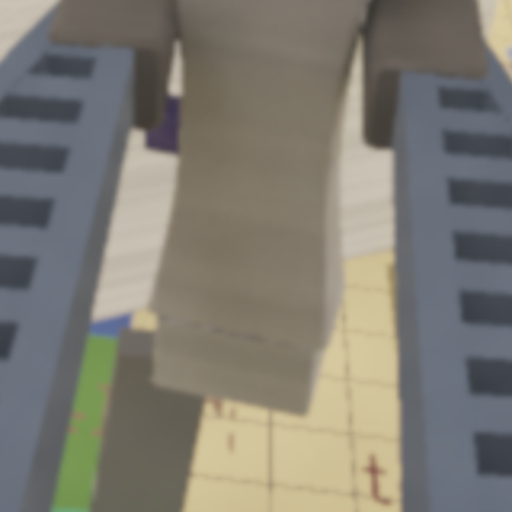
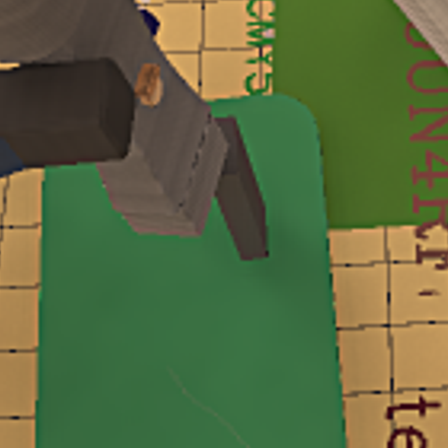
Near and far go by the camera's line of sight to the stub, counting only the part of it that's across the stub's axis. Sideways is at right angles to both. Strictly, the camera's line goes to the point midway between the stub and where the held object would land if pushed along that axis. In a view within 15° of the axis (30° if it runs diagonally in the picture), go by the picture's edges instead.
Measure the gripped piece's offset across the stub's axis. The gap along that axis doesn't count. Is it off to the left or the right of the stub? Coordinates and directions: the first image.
right

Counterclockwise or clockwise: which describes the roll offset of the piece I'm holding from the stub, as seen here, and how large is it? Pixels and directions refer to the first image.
Clockwise, 16°.

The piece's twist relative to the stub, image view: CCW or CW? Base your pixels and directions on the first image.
CW

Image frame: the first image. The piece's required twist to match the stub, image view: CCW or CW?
CCW

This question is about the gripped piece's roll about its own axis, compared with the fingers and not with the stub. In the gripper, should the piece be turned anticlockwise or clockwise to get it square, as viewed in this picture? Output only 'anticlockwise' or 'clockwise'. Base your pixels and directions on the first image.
anticlockwise

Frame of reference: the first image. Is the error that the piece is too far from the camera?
No

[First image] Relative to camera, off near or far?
Near

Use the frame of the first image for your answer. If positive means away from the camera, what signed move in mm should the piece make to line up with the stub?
+3.9 mm

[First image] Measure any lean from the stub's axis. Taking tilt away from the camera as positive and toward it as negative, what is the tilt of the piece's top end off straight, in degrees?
-8°

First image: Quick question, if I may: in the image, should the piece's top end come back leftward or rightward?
It should come back 5° rightward.

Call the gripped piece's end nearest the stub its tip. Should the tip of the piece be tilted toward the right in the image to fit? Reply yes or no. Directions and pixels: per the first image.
no
